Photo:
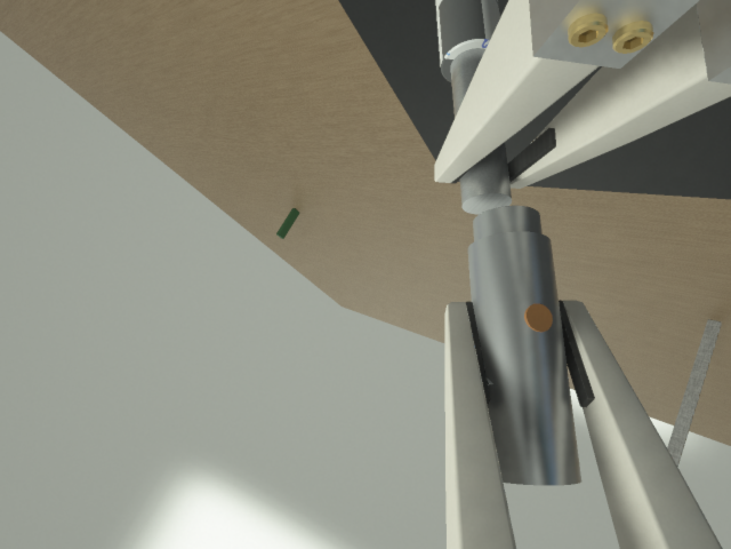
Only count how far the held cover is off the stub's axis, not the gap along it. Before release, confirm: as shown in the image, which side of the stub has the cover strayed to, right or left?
Right
